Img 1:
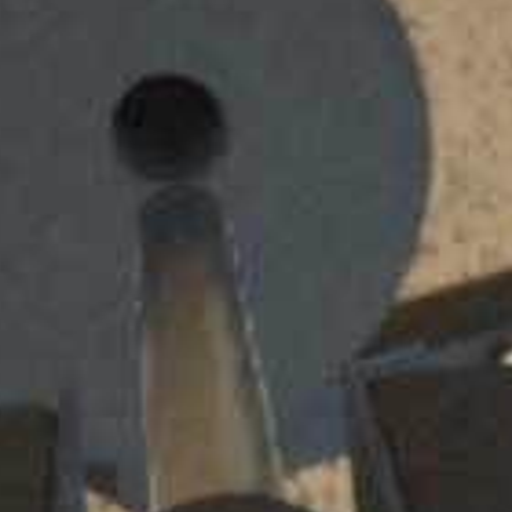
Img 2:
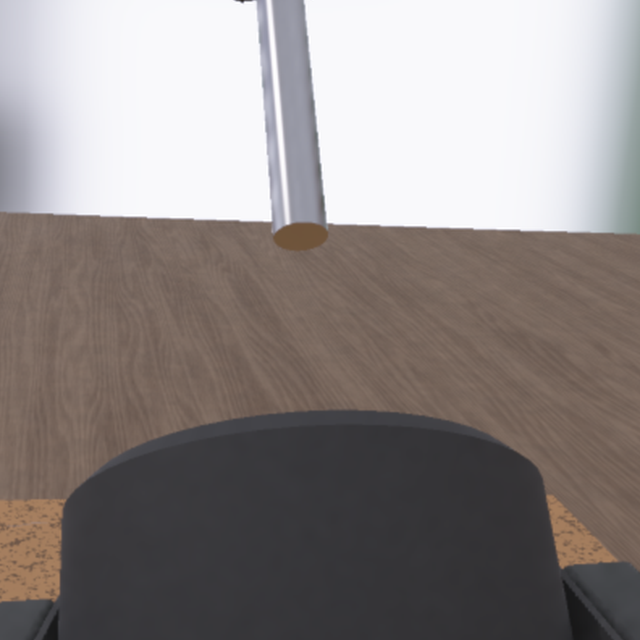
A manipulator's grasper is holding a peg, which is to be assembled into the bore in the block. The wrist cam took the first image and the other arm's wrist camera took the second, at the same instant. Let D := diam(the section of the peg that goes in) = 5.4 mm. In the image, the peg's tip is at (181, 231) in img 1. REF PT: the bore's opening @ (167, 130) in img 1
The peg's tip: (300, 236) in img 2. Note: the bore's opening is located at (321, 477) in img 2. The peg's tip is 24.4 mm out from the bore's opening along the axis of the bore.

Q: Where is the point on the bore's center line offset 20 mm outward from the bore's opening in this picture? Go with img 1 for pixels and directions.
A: (179, 210)
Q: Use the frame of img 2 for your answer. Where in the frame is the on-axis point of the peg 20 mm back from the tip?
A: (286, 75)
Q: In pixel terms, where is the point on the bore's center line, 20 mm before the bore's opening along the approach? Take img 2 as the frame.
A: (304, 276)
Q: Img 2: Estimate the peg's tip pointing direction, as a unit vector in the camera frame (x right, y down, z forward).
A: [0.05, 0.88, -0.48]
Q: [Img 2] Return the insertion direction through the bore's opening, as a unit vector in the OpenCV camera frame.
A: [0.05, 0.88, -0.48]
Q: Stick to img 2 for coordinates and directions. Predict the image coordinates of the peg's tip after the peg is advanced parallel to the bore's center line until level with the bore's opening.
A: (321, 477)
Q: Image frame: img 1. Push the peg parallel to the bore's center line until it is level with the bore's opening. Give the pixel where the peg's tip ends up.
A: (167, 130)
